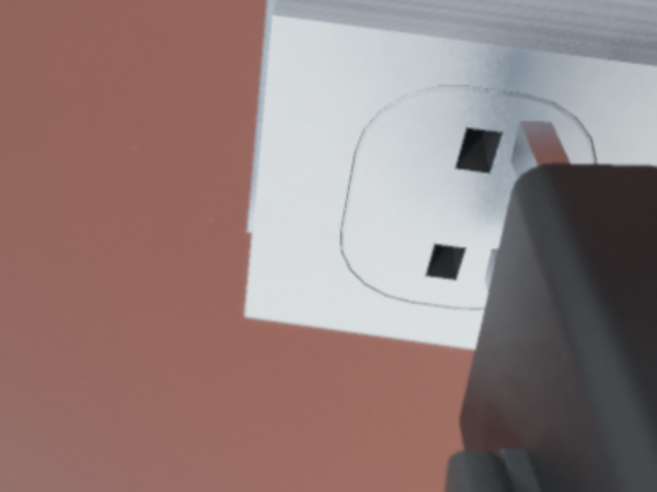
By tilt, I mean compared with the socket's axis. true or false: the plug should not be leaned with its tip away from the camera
false

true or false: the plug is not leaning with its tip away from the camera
true

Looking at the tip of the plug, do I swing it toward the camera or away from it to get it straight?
Away

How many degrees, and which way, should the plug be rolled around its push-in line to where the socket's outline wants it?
5° clockwise.

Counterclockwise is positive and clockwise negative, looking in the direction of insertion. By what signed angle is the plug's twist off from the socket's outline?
+5°

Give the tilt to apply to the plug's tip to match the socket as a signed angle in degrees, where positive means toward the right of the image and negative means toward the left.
+4°

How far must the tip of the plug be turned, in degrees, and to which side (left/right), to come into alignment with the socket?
4 degrees, right

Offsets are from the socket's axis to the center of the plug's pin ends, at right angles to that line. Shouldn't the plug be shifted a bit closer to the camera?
No

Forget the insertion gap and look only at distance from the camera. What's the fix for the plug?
Move it away from the camera.

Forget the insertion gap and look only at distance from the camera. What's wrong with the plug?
Too close to the camera.

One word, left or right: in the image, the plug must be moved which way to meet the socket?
left
